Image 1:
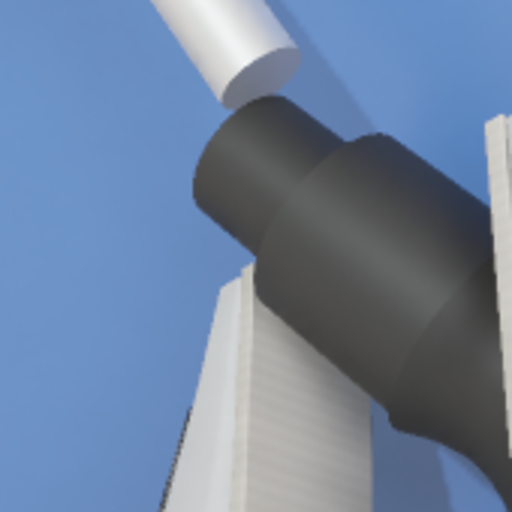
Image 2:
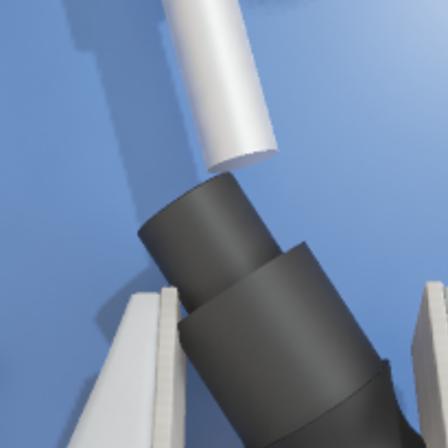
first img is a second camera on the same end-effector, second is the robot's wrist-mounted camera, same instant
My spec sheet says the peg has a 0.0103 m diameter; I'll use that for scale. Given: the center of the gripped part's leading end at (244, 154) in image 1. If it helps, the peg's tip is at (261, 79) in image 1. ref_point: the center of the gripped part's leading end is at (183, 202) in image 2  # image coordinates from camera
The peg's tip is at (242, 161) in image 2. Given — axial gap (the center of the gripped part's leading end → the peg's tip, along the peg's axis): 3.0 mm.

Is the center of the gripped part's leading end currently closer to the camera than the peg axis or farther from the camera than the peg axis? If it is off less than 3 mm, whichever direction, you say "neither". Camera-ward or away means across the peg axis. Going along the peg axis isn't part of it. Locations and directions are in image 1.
Farther

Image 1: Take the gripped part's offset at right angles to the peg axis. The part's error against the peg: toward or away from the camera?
Away

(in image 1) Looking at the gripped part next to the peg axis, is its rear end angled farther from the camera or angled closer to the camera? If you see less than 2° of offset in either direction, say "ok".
Closer

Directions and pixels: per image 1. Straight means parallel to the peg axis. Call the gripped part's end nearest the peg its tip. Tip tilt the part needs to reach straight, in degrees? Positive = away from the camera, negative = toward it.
-10°

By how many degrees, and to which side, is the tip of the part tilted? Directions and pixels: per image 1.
15° to the left

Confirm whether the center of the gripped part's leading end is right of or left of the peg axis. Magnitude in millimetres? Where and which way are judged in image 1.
6.3 mm left

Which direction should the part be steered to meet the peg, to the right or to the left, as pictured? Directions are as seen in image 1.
It should be steered to the right.

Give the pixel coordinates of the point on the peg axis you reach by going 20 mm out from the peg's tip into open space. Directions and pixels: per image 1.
(363, 223)

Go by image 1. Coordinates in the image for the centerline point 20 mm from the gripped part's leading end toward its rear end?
(371, 254)

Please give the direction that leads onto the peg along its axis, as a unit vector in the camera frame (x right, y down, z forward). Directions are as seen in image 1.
[-0.52, -0.78, 0.34]

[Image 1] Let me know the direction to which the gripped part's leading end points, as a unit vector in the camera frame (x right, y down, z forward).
[-0.68, -0.55, 0.48]

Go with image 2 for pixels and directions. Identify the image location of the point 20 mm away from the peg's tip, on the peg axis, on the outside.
(279, 300)

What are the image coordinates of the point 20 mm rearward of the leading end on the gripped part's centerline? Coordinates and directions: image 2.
(259, 320)

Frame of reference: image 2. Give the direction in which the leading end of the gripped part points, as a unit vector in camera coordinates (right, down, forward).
[-0.54, -0.84, 0.04]

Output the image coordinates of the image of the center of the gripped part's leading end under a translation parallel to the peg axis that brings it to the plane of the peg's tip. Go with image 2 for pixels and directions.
(178, 182)

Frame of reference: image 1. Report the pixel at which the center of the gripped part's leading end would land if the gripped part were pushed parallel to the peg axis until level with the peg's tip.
(230, 134)
